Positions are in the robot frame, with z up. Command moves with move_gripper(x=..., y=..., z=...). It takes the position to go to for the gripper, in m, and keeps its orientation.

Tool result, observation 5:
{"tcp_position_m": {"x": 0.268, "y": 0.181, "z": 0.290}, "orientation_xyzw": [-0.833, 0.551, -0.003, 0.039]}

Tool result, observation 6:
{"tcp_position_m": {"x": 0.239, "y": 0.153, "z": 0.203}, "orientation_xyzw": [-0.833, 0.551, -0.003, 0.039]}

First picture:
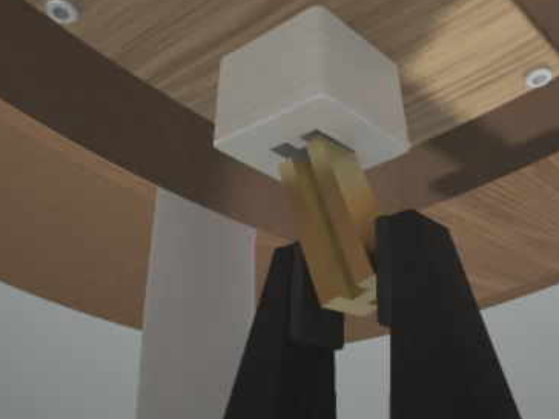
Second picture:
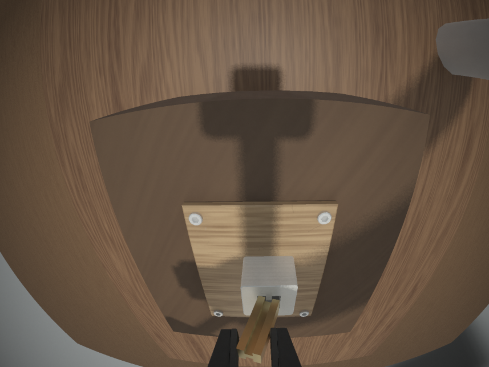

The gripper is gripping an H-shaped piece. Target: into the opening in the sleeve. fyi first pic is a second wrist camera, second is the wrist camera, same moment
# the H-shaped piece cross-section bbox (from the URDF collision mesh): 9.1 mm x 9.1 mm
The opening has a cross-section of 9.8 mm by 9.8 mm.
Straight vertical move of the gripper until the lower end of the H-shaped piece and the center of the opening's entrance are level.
move_gripper(x=0.239, y=0.153, z=0.202)
